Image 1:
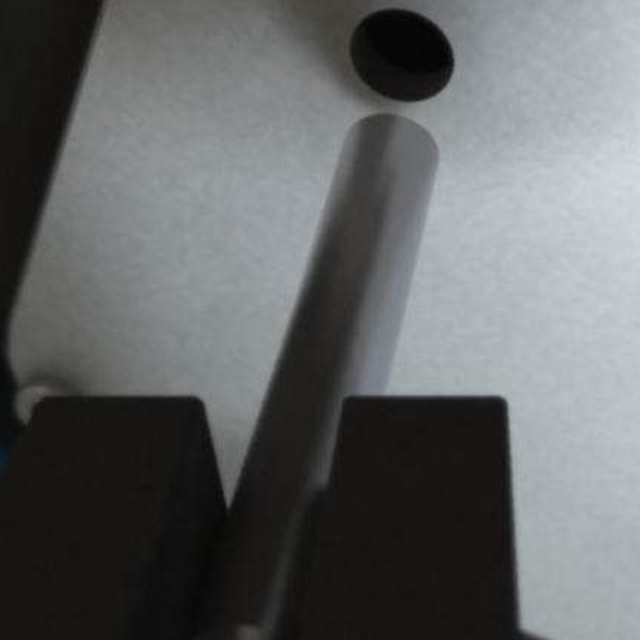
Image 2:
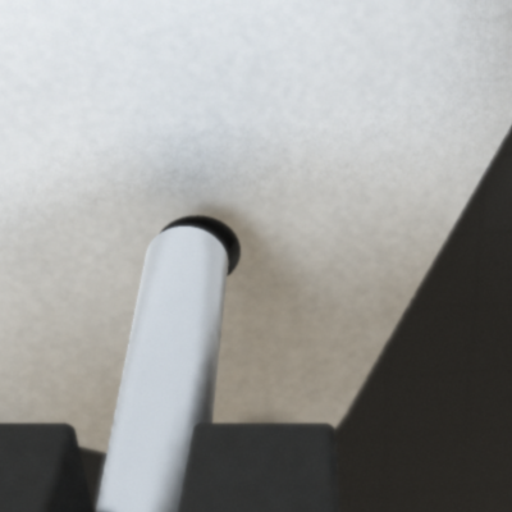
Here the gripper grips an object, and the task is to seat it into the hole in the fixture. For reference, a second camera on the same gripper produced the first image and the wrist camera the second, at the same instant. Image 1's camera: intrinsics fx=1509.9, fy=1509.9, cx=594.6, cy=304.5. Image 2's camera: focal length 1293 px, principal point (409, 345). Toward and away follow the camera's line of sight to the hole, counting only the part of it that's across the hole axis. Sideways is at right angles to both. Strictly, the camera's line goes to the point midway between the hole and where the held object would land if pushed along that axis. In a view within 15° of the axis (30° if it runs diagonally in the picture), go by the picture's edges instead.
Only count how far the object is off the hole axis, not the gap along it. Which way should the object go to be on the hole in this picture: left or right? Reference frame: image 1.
left

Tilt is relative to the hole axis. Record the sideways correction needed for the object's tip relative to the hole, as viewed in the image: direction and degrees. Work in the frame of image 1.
Right, 4°

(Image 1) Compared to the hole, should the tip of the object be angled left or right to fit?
Right.

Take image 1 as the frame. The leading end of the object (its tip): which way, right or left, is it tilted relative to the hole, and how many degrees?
Left, 4°

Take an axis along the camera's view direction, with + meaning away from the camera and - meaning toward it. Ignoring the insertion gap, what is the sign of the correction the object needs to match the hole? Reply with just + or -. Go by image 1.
-

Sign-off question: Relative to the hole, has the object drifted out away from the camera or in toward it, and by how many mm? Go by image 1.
Out away from the camera, 3 mm
